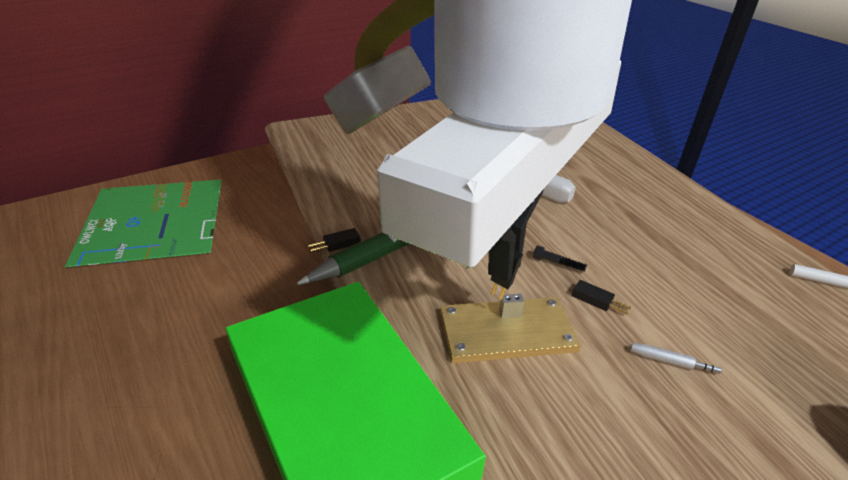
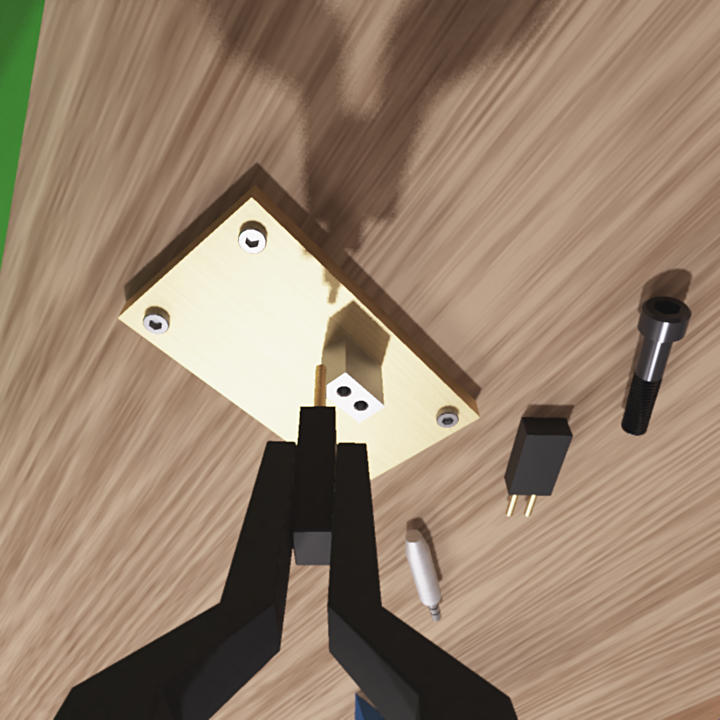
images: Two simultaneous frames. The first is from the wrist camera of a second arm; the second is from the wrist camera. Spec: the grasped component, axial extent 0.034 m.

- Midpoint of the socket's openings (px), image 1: (512, 298)
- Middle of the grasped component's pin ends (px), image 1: (496, 296)
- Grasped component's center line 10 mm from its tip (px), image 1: (500, 283)
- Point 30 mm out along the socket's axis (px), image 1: (520, 257)
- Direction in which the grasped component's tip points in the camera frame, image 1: [-0.14, 0.74, 0.66]
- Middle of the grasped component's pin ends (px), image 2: (321, 377)
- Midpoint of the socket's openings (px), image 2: (352, 398)
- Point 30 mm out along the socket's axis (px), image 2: (354, 527)
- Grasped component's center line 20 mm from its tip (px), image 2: (317, 468)
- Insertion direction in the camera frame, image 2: [-0.02, -0.63, 0.78]
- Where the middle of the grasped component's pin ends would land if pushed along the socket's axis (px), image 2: (321, 369)
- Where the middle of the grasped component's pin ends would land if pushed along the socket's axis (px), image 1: (496, 298)

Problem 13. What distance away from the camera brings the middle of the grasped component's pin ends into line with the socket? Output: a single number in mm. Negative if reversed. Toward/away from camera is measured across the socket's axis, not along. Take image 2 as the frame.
7

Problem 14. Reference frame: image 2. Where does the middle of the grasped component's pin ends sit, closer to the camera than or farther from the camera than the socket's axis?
Closer

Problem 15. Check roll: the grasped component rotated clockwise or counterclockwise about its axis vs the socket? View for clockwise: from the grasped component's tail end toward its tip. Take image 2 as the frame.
Clockwise

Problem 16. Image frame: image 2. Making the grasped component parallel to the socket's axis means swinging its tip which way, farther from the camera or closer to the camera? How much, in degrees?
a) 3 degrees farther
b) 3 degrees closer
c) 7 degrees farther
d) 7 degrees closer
c

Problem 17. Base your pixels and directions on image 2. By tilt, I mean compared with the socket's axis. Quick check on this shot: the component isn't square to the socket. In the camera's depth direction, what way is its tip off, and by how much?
Toward the camera, 7°

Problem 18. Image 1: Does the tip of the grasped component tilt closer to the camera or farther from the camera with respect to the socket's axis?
Farther

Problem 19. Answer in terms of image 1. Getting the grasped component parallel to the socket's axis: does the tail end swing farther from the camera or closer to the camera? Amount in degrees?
3 degrees farther
